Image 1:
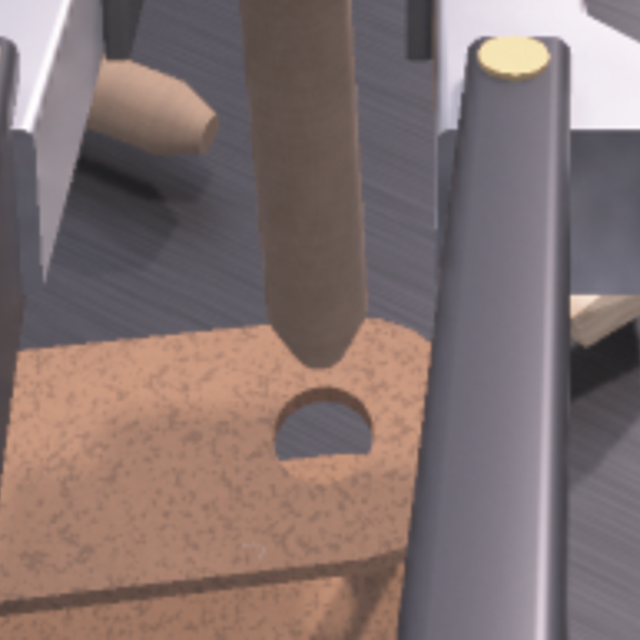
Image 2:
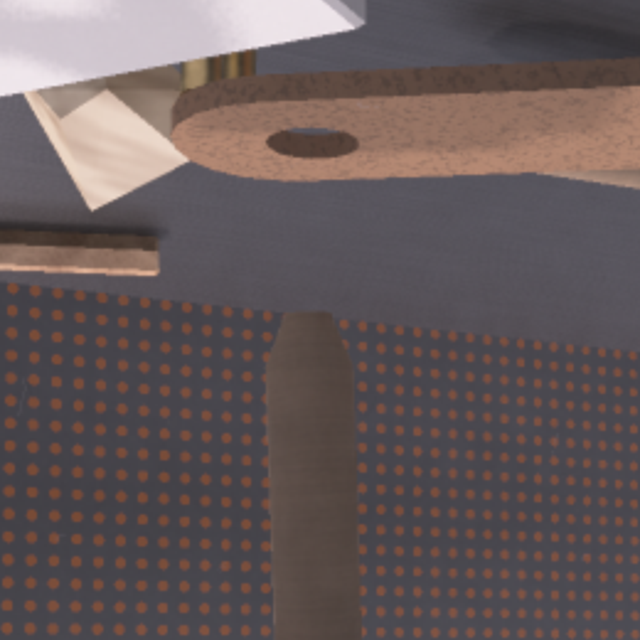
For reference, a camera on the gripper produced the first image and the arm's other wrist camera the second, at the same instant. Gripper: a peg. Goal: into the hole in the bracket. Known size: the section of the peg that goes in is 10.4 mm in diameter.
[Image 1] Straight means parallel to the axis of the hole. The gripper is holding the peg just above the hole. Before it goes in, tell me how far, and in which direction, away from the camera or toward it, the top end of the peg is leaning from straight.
7 degrees, away from the camera
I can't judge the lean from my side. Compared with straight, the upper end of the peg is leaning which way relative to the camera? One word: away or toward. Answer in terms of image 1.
away
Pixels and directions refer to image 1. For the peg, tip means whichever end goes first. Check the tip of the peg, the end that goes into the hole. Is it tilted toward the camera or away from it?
Toward the camera
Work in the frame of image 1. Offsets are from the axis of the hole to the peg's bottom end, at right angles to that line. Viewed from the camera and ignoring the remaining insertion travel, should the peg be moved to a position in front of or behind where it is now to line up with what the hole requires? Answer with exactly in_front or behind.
behind
